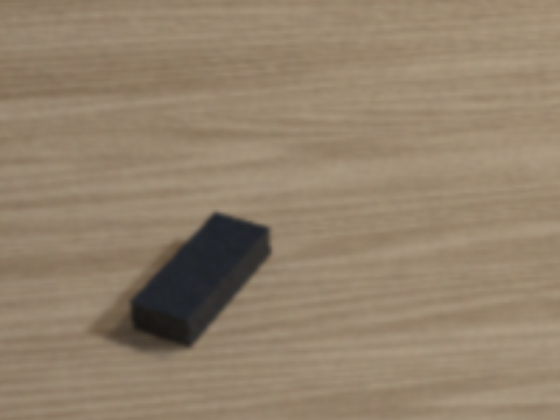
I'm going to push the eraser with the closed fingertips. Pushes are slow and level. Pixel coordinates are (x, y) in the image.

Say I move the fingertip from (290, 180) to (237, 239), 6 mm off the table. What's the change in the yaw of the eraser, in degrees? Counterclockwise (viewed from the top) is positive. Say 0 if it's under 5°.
0
